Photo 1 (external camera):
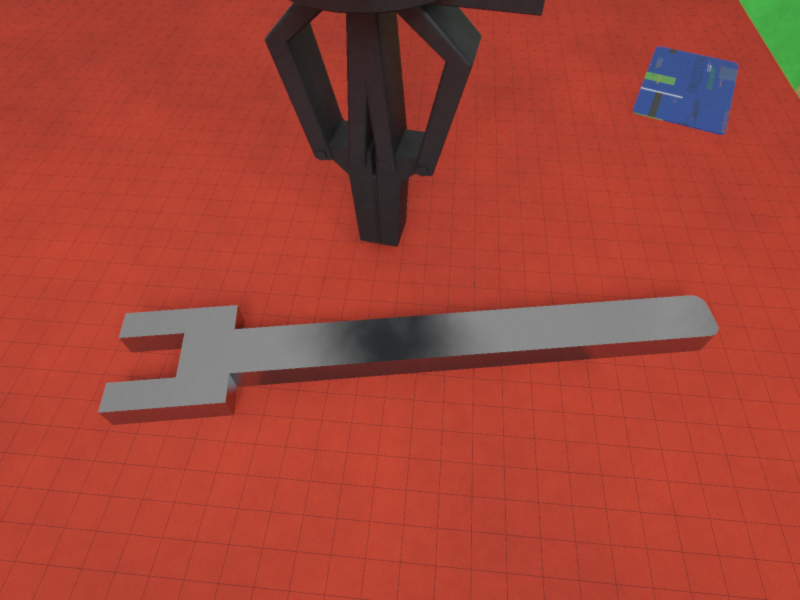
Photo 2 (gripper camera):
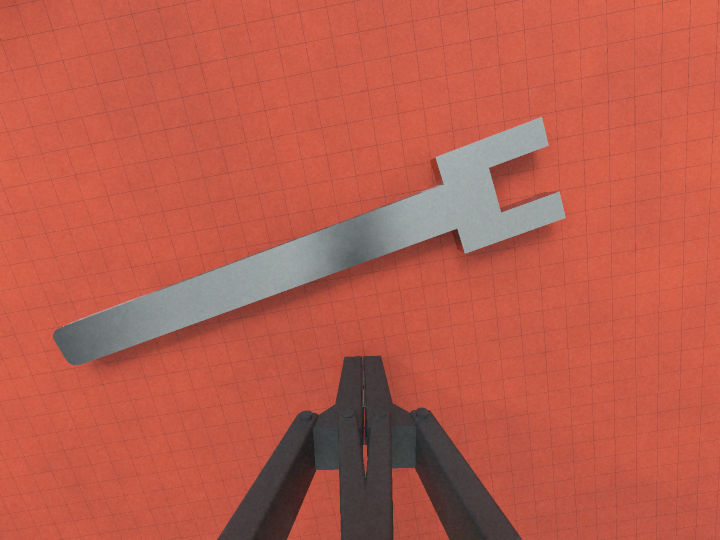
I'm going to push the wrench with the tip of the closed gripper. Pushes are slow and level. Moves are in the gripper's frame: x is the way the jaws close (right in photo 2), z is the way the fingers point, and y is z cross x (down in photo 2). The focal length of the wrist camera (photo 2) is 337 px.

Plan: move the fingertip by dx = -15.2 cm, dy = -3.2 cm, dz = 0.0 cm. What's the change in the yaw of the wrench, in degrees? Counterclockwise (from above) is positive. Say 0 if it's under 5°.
-10

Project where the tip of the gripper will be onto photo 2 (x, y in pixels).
(52, 320)

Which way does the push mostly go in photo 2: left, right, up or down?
left

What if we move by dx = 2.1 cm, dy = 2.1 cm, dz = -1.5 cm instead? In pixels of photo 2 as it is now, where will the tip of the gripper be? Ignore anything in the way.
(408, 425)

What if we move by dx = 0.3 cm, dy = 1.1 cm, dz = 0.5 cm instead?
(368, 385)
